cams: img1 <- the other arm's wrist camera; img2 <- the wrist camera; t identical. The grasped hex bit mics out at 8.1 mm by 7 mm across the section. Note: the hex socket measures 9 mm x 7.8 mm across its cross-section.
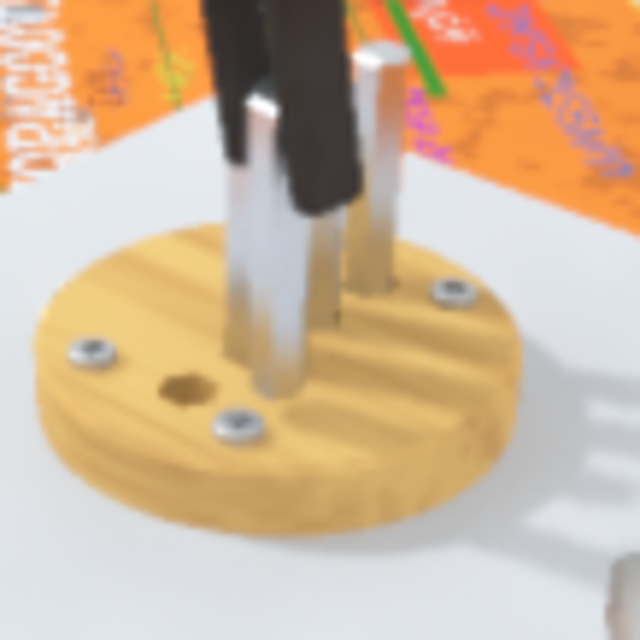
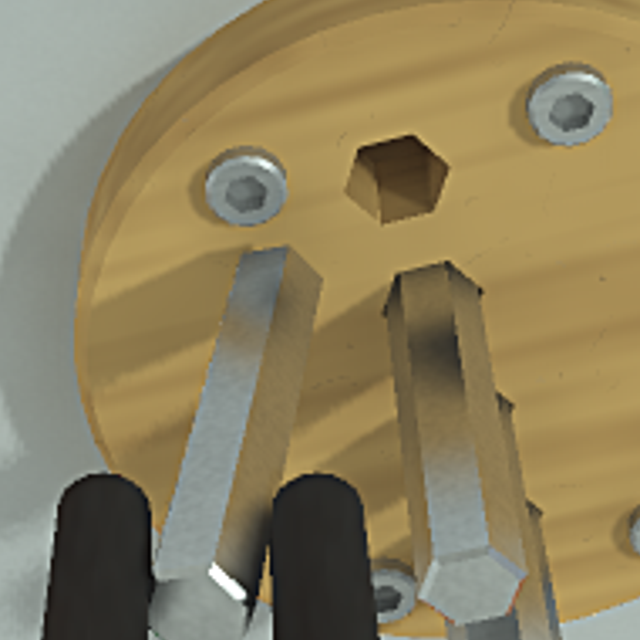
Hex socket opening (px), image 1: [188, 389]
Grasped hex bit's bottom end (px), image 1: [278, 384]
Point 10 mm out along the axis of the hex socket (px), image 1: [188, 325]
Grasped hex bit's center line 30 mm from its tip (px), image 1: [280, 200]
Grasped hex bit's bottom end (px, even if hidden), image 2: [276, 283]
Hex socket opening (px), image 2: [396, 179]
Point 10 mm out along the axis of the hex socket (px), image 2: [405, 247]
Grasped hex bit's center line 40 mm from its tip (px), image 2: [207, 565]
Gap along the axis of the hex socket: 3.6 mm
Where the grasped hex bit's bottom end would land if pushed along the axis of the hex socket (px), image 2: [275, 259]
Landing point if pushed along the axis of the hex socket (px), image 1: [277, 407]

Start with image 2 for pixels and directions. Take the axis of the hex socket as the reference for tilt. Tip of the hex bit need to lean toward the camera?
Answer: Yes

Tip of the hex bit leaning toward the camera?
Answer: No

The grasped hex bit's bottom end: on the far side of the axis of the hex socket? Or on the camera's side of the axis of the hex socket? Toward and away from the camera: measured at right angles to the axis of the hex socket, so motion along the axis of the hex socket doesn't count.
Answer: Far side

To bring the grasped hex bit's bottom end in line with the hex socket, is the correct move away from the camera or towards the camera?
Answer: Towards

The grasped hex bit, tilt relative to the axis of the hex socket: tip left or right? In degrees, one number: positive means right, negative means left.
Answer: 7

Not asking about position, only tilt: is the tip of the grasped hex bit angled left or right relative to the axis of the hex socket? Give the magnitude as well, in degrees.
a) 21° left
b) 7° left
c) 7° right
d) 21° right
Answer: c
